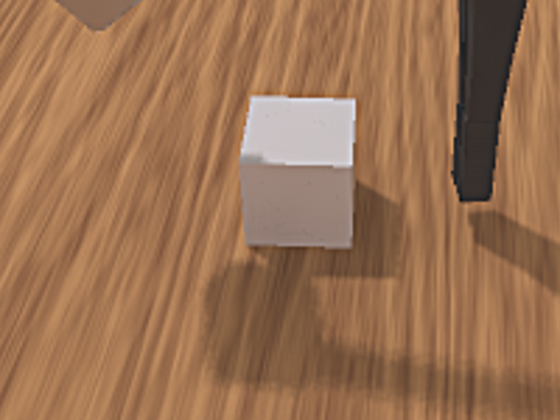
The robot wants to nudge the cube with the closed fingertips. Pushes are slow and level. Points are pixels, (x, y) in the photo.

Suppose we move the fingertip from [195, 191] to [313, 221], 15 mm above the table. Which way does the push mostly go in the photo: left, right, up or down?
right

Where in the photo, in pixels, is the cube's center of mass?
[301, 171]

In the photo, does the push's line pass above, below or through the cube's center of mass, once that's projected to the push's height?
Below it

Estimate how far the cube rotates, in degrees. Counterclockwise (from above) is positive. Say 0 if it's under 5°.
52
